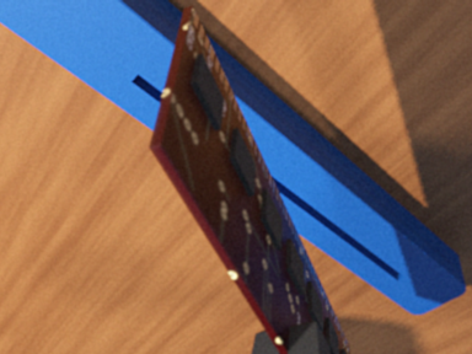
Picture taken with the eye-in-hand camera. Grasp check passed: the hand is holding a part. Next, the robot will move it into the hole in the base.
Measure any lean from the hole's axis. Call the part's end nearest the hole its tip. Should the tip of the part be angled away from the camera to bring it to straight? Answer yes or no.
no
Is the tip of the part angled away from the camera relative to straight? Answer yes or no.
yes
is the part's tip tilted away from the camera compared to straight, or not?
yes
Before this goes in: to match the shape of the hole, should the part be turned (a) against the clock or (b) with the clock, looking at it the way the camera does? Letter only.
a
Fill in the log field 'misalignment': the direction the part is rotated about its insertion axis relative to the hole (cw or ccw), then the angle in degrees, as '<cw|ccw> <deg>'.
cw 26
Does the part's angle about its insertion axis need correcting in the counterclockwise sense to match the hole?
Yes.
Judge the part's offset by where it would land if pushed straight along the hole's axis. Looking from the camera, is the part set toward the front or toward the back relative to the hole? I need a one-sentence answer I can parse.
It is set toward the front.
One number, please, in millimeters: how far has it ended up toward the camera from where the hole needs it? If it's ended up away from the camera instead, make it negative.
+17 mm
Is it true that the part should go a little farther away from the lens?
Yes
